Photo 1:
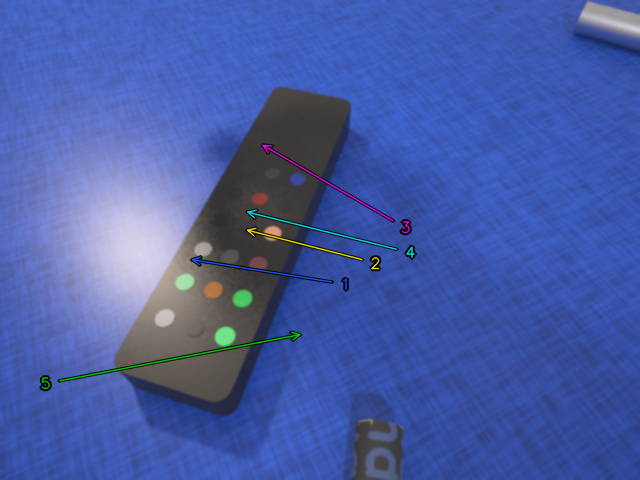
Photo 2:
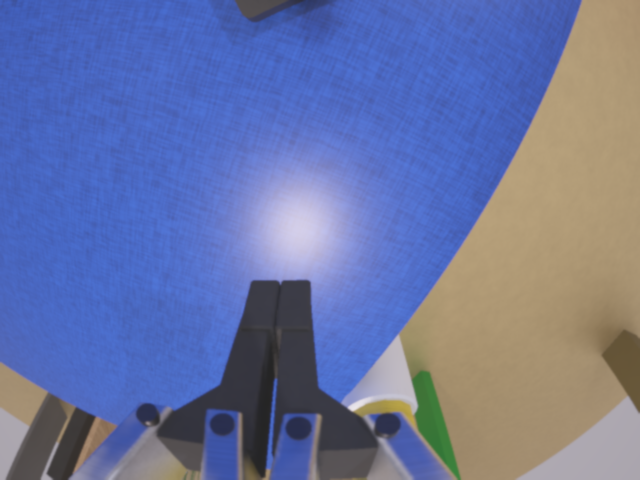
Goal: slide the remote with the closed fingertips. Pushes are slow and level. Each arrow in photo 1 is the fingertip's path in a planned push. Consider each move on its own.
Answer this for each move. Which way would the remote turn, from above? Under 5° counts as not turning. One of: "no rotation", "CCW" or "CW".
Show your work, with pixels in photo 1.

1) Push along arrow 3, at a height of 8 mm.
Center of mass: (258, 218)
Path: (393, 220) to (263, 145)
Looking along the push, its line passes 37 mm right of the center of mass.
Pushing on the right turns it counterclockwise.
Answer: CCW

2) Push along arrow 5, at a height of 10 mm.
Center of mass: (258, 218)
Path: (59, 380) to (299, 334)
Looking along the push, its line passes 59 mm right of the center of mass.
Pushing on the right turns it counterclockwise.
Answer: CCW
